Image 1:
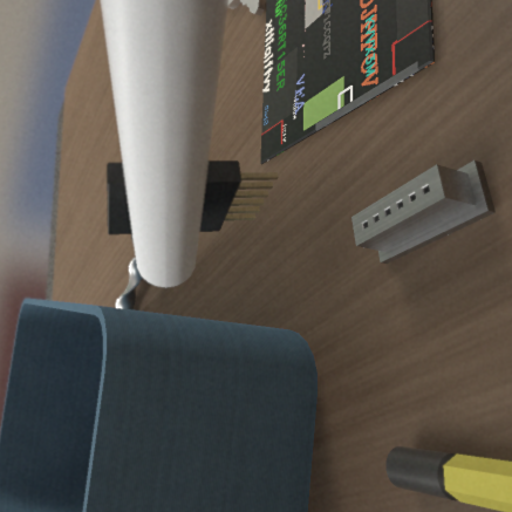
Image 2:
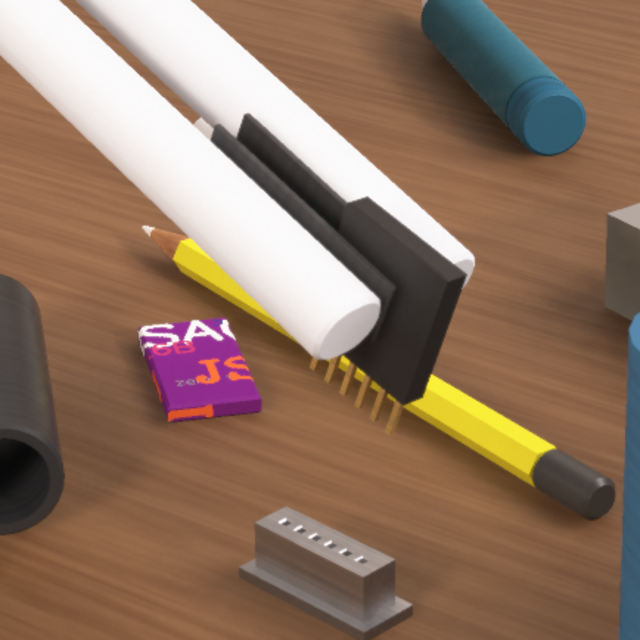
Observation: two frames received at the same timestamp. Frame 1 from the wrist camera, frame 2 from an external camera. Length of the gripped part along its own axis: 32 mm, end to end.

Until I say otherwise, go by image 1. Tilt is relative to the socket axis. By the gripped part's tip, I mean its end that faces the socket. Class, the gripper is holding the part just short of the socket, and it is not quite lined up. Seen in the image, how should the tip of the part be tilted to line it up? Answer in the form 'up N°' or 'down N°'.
down 14°
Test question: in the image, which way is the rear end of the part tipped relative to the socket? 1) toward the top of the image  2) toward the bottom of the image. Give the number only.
2
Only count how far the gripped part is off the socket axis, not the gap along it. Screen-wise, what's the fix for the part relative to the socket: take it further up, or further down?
Take it further up on the screen.
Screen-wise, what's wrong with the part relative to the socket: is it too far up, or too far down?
It's too far down on the screen.
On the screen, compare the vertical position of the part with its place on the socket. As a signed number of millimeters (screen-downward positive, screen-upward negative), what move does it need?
-3.9 mm
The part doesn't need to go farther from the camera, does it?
No, it doesn't.
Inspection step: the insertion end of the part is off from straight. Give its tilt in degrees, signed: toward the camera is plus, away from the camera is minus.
12°
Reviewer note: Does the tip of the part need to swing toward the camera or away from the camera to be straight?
The tip needs to swing 12° away from the camera.
